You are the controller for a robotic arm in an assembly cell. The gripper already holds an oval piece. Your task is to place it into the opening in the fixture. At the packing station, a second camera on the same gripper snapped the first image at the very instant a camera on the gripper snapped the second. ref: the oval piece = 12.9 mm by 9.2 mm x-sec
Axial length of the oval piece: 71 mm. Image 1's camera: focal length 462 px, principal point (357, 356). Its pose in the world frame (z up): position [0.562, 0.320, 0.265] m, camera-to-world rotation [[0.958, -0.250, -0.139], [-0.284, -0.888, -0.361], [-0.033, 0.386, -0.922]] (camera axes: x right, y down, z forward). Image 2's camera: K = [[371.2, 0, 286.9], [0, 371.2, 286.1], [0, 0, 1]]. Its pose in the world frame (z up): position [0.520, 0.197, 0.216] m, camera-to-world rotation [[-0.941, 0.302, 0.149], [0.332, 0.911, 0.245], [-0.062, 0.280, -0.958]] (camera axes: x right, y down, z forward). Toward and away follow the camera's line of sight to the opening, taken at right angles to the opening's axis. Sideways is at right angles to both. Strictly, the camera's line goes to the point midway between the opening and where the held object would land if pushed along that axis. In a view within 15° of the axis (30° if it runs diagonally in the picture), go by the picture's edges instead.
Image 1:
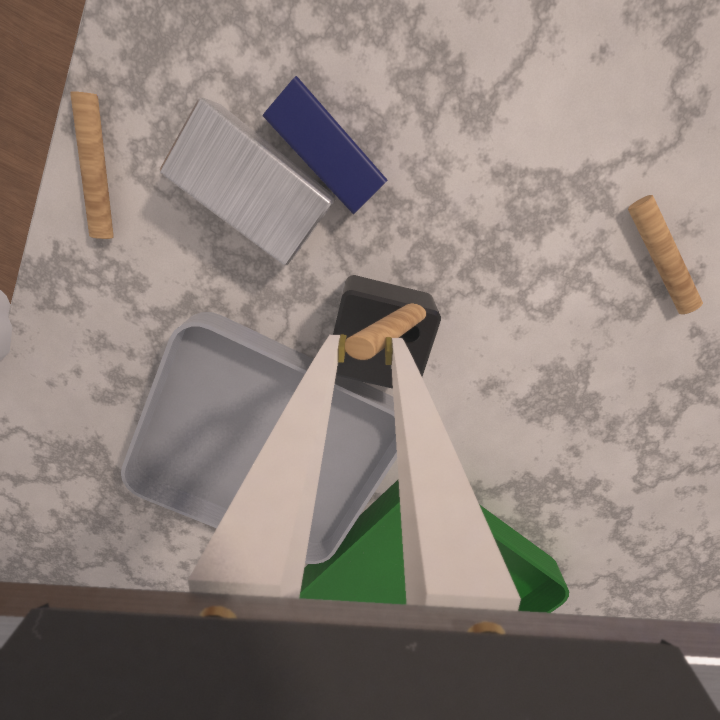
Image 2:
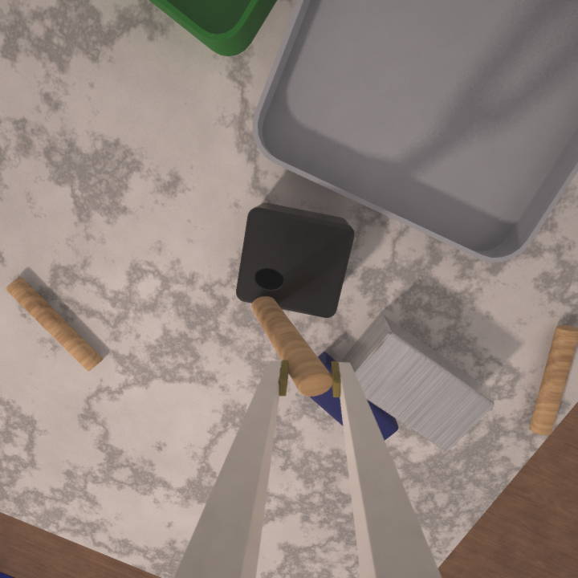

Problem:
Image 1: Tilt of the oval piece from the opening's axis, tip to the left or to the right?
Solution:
Right
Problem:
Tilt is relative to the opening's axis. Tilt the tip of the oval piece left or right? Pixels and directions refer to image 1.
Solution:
Left
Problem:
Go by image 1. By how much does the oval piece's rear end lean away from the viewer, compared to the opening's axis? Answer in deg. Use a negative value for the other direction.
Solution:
-10.8
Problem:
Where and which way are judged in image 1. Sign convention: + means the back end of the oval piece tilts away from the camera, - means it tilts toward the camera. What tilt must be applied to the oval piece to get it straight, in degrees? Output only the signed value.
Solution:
+10.8
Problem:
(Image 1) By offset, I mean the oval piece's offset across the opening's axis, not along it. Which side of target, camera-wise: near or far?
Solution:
Near.
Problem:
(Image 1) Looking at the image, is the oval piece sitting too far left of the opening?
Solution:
No
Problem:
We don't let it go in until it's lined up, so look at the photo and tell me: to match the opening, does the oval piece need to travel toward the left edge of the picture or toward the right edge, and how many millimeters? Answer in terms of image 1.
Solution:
Toward the left edge, 6.1 mm
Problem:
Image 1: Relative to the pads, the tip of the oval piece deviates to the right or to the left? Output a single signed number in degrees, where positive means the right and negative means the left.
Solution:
21.4
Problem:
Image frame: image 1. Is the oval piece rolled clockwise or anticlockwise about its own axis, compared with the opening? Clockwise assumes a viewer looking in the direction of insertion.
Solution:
Anticlockwise
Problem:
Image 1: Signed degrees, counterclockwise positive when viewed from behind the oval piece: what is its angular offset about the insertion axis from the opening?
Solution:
+11.2
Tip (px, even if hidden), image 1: (413, 312)
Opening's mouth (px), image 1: (406, 332)
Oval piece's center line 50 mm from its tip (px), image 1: (379, 335)
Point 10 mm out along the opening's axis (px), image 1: (407, 339)
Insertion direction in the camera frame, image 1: [0.03, -0.39, 0.92]
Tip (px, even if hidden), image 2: (263, 304)
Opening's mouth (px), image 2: (269, 279)
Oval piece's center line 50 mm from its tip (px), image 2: (296, 353)
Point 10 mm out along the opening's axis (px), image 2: (266, 285)
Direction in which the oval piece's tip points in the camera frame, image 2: [-0.31, -0.34, 0.89]
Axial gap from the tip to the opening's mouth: 3.3 mm
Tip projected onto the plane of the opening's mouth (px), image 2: (264, 302)
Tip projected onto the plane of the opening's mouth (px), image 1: (413, 310)
